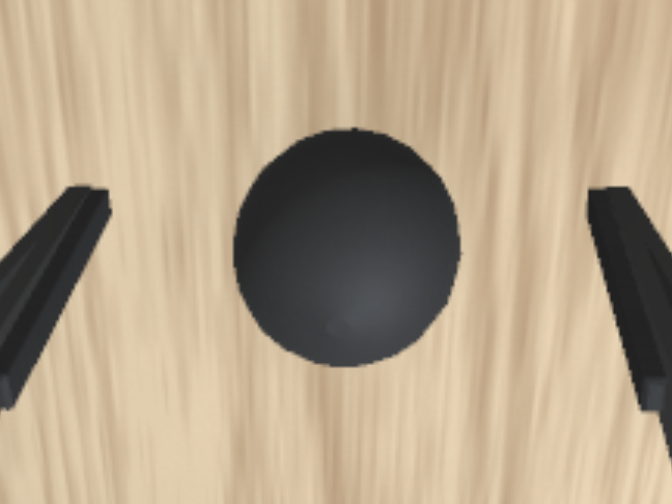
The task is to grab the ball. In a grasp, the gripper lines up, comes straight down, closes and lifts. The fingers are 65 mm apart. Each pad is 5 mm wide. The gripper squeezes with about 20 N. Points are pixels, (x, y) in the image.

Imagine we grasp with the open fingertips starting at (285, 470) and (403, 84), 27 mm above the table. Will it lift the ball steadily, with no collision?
No.
